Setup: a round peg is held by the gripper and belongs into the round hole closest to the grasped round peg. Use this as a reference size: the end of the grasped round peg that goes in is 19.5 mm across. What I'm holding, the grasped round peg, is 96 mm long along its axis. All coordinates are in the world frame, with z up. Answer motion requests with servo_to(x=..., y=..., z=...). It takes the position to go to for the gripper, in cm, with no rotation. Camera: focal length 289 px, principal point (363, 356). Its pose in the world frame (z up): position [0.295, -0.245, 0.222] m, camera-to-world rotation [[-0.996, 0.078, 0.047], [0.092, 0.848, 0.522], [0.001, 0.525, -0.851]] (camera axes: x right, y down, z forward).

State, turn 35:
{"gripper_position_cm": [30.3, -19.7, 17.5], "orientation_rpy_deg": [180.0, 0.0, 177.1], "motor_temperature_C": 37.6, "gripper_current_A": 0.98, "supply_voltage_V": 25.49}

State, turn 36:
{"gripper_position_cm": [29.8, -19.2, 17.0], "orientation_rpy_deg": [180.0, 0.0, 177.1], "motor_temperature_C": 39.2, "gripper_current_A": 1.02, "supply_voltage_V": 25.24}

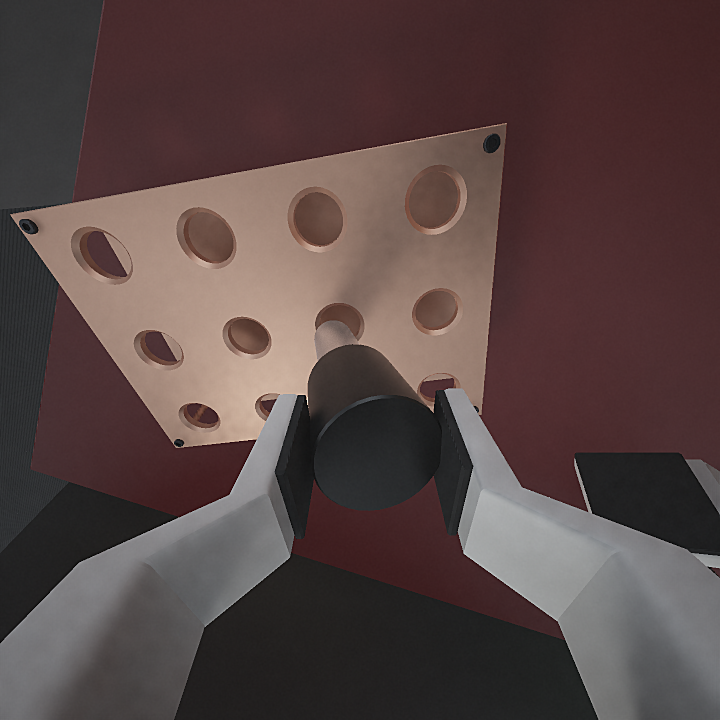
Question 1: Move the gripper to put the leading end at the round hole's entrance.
servo_to(x=29.4, y=-19.7, z=16.7)
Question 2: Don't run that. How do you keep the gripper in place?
servo_to(x=29.8, y=-19.2, z=17.0)
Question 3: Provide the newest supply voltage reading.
25.24 V
